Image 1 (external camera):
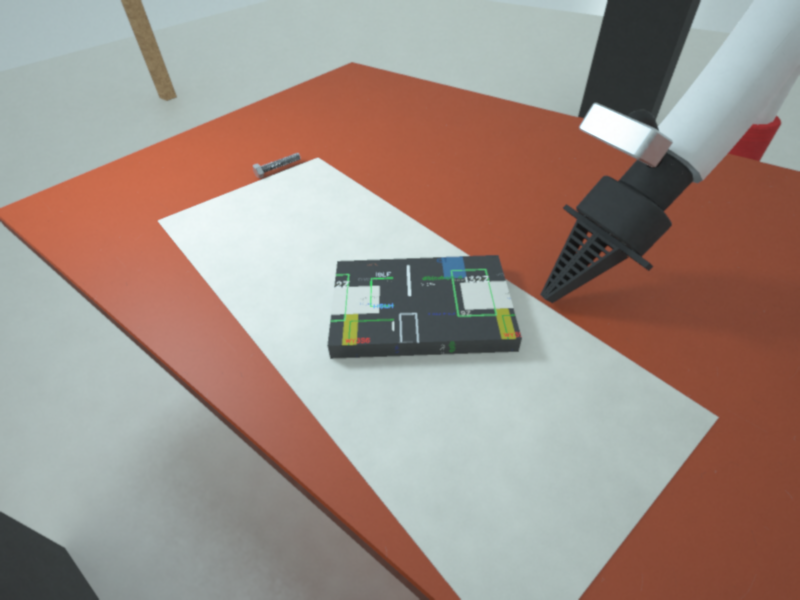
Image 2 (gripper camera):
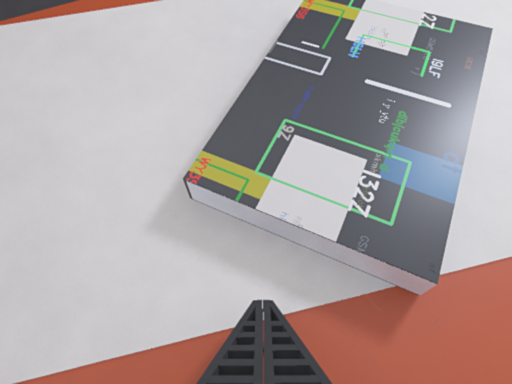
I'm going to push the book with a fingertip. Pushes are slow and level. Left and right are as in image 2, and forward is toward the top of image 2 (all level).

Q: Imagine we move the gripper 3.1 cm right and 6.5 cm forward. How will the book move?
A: It slides along with almost no turn.

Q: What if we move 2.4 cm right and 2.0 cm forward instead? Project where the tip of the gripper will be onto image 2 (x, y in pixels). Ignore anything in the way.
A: (314, 272)

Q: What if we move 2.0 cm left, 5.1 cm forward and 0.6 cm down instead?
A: (225, 219)

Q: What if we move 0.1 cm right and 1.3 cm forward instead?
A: (265, 287)
